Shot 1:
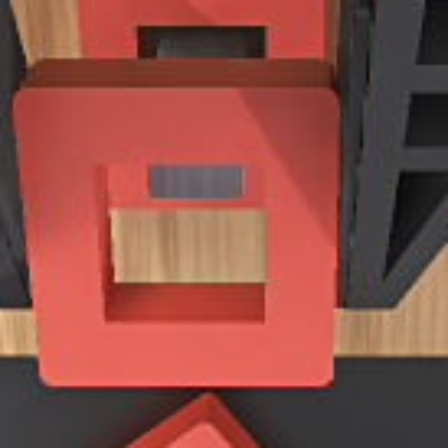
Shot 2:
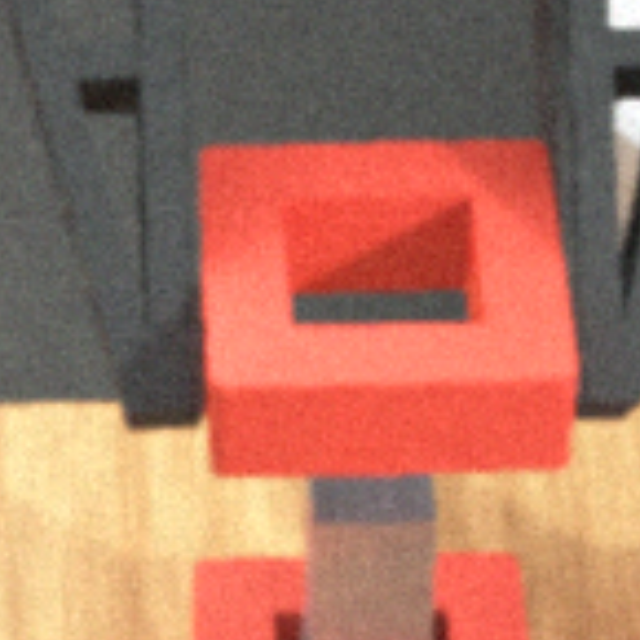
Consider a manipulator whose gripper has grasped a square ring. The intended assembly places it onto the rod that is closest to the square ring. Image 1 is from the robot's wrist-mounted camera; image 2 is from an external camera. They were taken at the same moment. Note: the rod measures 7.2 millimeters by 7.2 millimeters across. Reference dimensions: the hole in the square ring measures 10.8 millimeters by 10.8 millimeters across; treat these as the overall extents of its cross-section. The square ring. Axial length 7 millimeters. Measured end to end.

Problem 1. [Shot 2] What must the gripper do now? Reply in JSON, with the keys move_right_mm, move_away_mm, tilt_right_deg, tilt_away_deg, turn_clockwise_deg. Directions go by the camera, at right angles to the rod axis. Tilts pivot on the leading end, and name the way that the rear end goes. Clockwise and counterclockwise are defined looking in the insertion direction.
{"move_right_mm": -0.2, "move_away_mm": 0.7, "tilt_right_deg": 0, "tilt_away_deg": 0, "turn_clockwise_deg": 0}
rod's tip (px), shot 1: (193, 150)
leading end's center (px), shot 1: (187, 208)
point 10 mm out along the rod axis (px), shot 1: (186, 193)
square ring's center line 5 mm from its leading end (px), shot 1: (183, 233)
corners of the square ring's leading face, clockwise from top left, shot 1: (28, 57), (336, 58), (330, 342), (54, 342)
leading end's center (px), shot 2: (379, 355)
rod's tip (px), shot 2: (372, 480)
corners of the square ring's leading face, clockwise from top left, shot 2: (195, 242), (540, 233), (572, 474), (210, 482)
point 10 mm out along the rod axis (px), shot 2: (376, 356)
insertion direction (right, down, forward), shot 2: [0.03, 0.77, 0.64]
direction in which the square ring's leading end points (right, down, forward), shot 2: [0.03, 0.76, 0.64]
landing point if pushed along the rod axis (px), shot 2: (374, 489)
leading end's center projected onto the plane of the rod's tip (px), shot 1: (195, 160)
